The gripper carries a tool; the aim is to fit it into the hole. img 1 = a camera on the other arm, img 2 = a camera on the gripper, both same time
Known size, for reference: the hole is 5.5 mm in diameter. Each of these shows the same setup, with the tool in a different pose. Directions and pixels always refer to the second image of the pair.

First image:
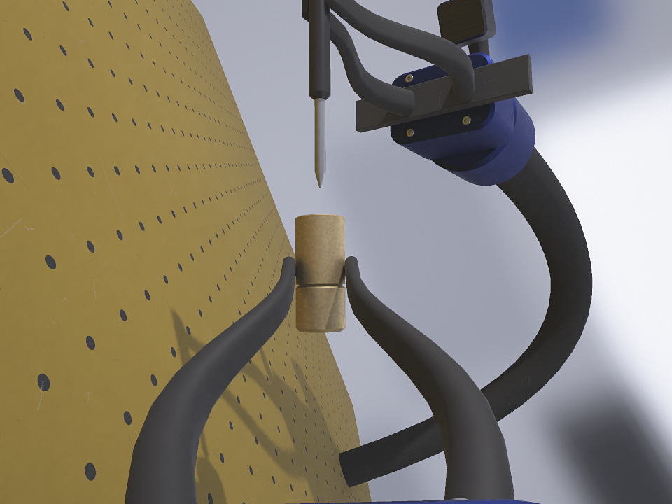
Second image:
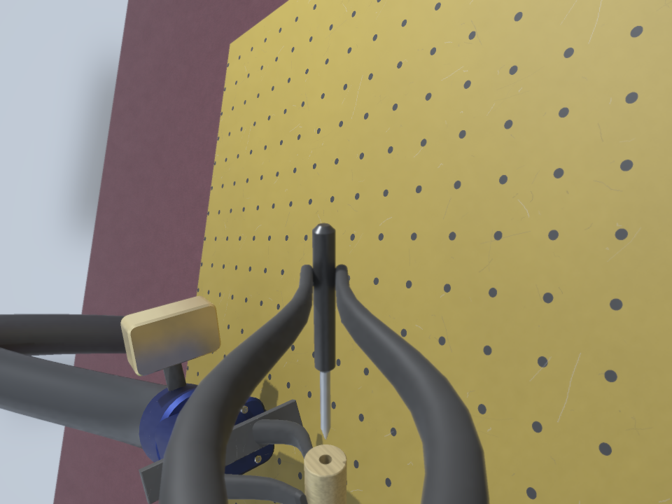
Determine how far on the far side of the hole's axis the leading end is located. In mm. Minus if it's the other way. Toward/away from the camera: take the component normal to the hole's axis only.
-0.5
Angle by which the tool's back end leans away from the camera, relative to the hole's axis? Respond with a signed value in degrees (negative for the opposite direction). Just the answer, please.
0

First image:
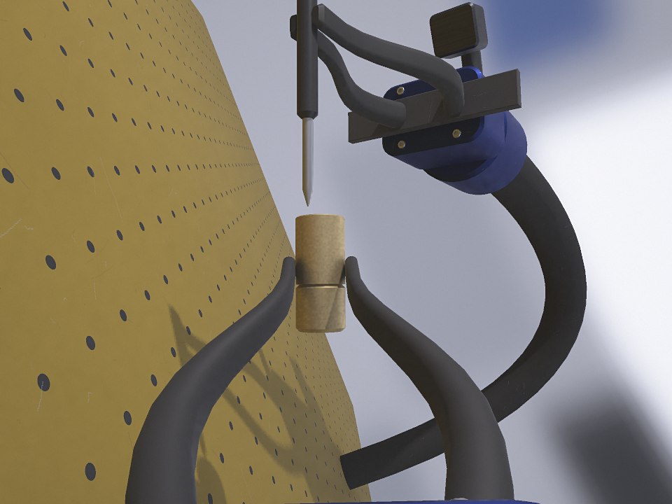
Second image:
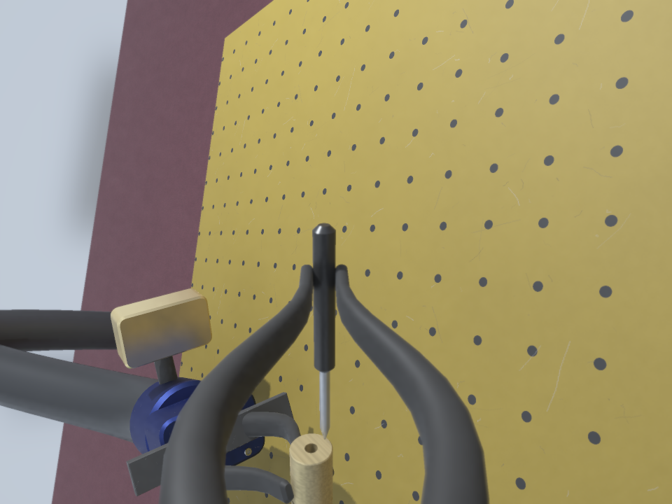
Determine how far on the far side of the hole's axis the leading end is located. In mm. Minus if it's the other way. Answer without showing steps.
-0.4
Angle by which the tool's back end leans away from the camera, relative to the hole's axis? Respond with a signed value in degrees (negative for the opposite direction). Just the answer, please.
0

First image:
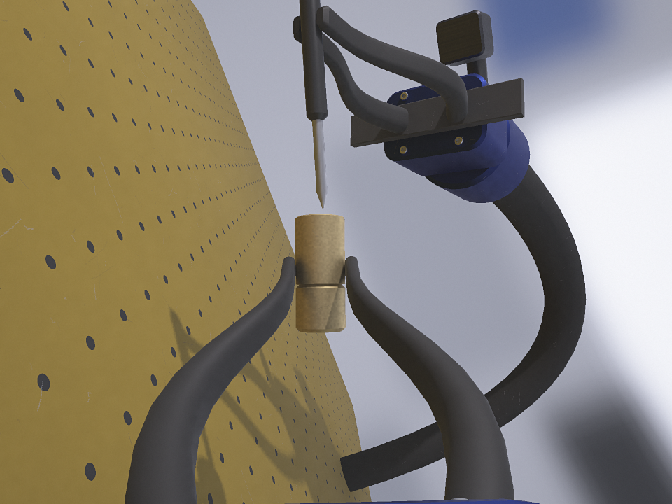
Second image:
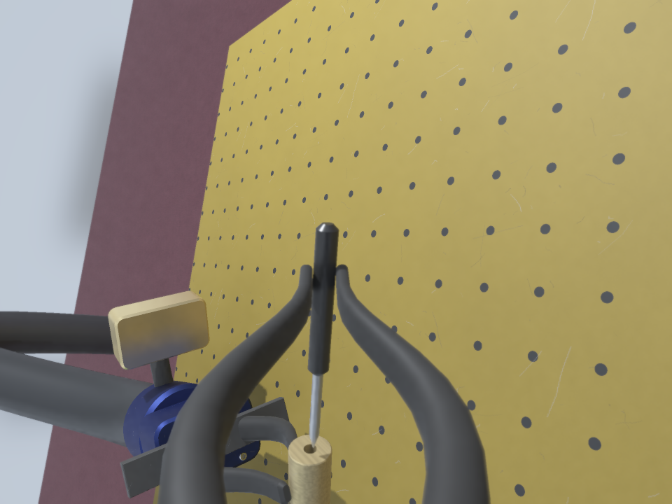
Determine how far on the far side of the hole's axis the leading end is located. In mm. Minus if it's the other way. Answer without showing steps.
-3.7
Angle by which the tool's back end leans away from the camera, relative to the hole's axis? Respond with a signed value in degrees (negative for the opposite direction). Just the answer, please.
2
